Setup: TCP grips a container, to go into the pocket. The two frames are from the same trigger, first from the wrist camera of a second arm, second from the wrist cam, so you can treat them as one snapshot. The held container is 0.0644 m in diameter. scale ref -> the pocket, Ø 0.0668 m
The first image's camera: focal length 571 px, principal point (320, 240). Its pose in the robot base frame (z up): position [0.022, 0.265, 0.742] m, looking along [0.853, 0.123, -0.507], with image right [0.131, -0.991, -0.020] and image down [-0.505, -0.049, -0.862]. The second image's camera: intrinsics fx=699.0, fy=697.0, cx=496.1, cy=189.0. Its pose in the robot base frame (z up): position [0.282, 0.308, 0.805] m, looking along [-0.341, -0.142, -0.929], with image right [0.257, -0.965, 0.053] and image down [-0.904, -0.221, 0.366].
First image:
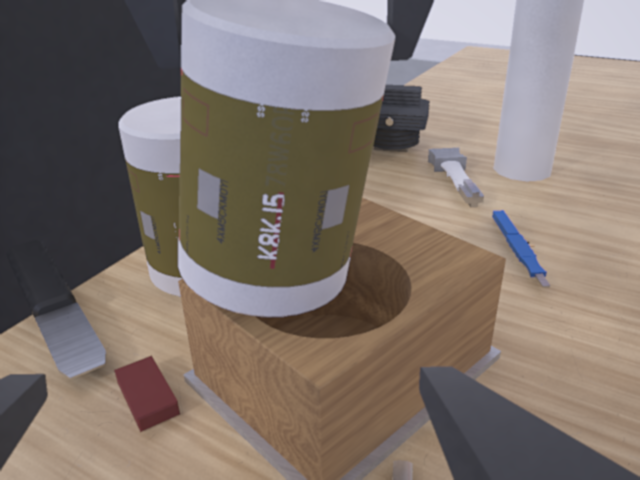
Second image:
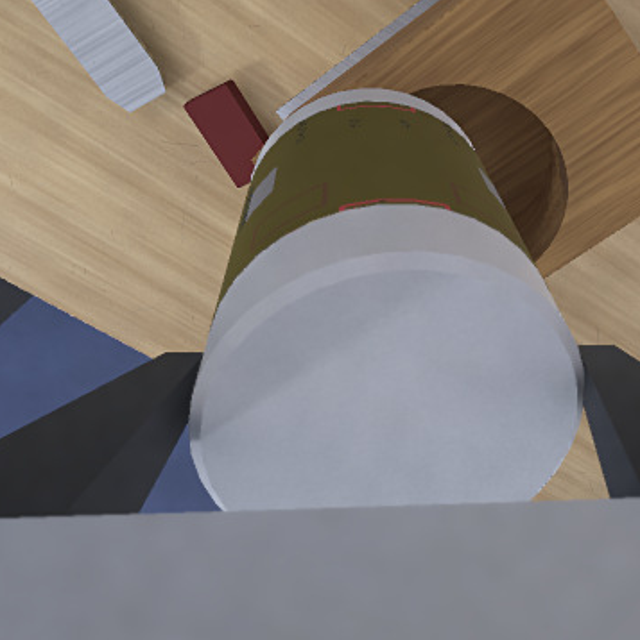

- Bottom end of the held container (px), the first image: (263, 266)
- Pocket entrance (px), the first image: (326, 283)
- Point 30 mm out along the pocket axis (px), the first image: (325, 216)
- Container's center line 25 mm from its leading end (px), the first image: (269, 210)
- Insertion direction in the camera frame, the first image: [0.02, 0.86, 0.51]
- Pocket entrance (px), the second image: (456, 194)
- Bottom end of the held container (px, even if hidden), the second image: (371, 197)
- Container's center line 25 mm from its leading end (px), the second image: (376, 237)
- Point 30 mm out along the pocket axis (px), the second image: (456, 237)
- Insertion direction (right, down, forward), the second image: [-0.05, -0.37, 0.93]
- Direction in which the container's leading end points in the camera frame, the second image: [-0.21, -0.40, 0.89]
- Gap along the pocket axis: 8.5 mm
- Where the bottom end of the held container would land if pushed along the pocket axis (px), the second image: (374, 186)
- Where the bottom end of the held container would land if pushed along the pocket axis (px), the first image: (265, 284)
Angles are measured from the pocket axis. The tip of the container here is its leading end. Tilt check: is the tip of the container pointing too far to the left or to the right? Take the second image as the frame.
left
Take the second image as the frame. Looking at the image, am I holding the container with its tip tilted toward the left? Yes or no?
Yes
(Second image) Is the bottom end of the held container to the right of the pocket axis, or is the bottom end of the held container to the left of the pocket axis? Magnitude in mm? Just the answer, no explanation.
24.3 mm left
